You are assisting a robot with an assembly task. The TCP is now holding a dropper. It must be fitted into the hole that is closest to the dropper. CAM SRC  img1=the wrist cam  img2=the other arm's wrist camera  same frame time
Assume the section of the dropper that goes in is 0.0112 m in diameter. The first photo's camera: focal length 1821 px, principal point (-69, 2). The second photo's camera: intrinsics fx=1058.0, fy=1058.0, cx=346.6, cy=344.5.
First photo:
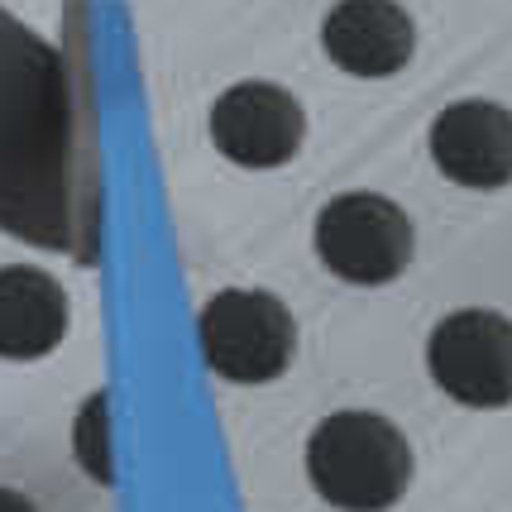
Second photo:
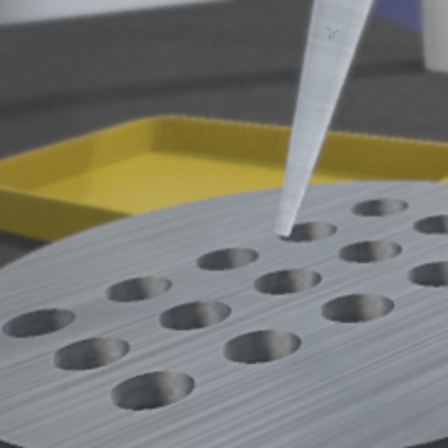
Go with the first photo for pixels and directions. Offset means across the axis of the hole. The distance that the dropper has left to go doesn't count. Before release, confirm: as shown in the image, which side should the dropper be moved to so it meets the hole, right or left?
Right
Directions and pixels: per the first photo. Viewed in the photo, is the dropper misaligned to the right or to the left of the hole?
Left
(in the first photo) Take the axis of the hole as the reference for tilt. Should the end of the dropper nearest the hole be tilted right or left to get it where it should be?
left
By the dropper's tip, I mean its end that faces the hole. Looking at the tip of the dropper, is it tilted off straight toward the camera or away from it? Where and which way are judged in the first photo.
Away
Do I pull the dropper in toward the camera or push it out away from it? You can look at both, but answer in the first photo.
Pull it in toward the camera, 3.1 mm.
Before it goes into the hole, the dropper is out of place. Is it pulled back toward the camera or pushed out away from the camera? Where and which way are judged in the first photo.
Pushed out
